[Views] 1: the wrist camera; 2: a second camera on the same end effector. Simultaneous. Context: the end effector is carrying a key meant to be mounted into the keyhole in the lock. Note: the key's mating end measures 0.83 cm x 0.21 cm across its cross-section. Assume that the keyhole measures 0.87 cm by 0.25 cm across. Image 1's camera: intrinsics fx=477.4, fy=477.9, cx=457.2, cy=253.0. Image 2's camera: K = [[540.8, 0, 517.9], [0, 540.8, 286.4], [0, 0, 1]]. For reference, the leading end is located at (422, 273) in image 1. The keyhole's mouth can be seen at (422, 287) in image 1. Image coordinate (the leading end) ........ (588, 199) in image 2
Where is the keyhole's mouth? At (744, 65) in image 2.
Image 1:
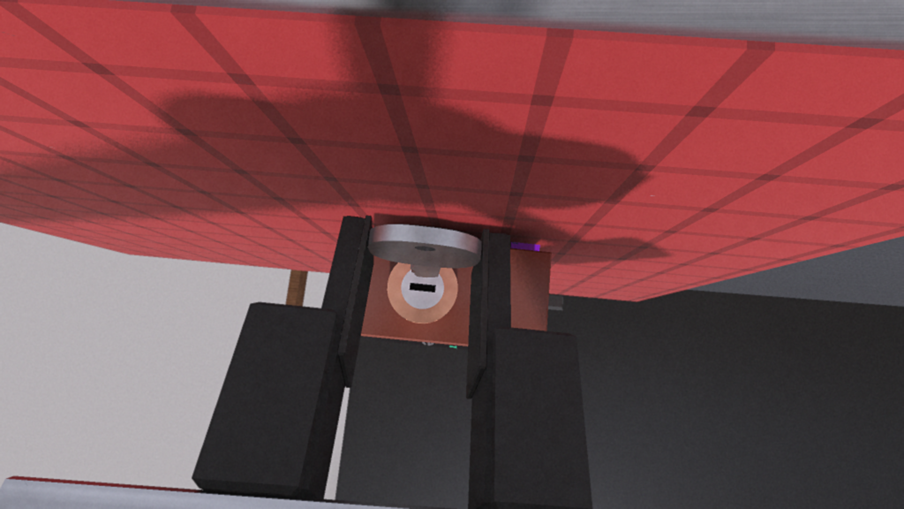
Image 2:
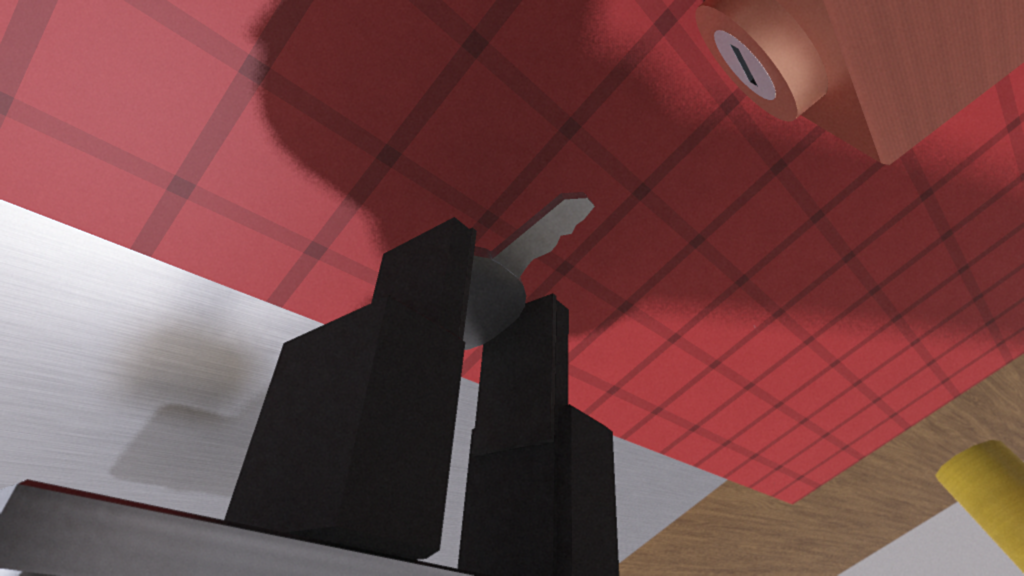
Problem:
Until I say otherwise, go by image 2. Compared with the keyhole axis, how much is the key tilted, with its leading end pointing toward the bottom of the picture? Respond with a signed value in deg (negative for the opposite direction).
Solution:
3
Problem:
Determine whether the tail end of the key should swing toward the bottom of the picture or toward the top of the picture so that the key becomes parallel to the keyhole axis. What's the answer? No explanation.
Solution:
Down
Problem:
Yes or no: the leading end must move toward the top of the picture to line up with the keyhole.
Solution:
No
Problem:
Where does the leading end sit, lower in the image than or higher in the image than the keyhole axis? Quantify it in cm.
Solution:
Higher, 0.1 cm
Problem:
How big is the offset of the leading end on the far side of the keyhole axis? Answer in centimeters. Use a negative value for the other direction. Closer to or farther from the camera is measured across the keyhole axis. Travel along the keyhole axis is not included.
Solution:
0.0
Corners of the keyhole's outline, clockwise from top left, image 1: (410, 282), (436, 285), (435, 292), (409, 289)
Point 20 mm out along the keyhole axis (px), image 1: (421, 280)
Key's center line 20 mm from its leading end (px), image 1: (424, 258)
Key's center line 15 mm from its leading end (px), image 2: (524, 251)
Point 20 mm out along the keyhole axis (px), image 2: (646, 153)
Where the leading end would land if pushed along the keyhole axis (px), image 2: (741, 62)
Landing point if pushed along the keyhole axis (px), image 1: (423, 285)
